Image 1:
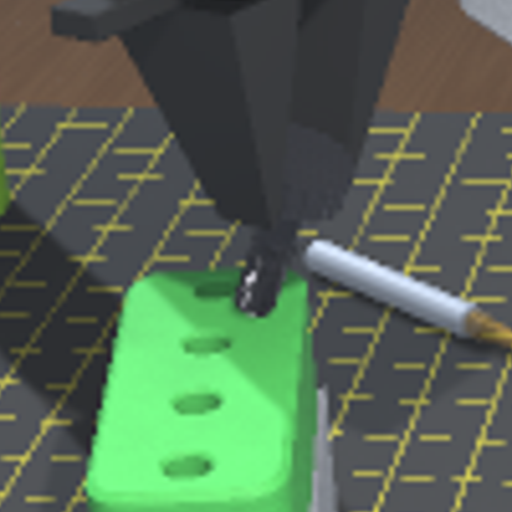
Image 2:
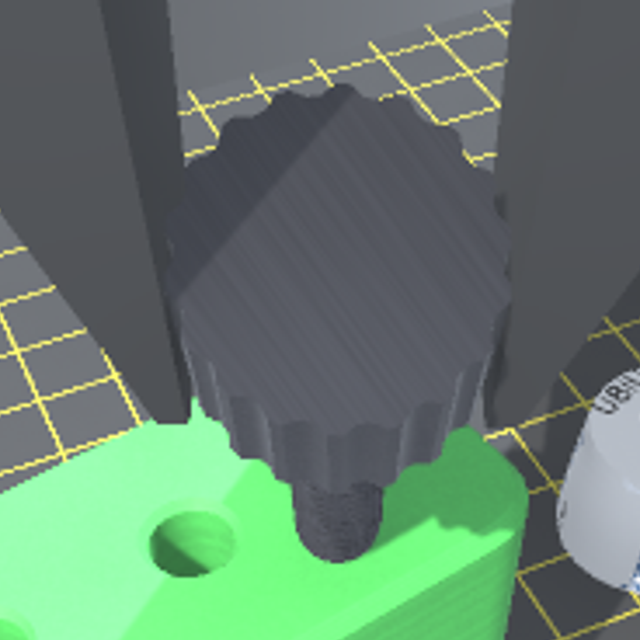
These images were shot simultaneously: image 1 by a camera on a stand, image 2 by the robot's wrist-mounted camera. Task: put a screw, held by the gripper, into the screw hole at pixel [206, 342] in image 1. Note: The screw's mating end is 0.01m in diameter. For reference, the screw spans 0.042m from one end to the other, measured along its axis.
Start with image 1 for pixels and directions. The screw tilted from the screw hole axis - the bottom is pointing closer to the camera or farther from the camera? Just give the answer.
Farther
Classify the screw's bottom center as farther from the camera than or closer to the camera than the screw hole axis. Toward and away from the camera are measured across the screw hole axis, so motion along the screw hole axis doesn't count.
Farther
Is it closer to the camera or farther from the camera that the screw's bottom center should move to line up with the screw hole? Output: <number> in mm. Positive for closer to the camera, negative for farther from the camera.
13
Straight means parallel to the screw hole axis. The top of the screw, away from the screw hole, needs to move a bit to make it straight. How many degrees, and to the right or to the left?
18.8° to the left
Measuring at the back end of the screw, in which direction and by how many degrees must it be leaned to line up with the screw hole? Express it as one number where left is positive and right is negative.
+18.8°
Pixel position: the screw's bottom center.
[254, 303]
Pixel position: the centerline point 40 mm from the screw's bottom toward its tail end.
[300, 164]
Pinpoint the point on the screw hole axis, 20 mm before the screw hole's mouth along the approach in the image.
[197, 261]
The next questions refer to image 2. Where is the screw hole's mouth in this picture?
[190, 536]
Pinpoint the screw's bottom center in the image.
[337, 521]
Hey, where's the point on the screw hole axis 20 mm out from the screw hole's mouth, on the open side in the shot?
[150, 376]
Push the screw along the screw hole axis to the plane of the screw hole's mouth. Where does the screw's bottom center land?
[338, 535]
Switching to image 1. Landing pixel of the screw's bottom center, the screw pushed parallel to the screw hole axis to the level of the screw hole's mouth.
[254, 311]
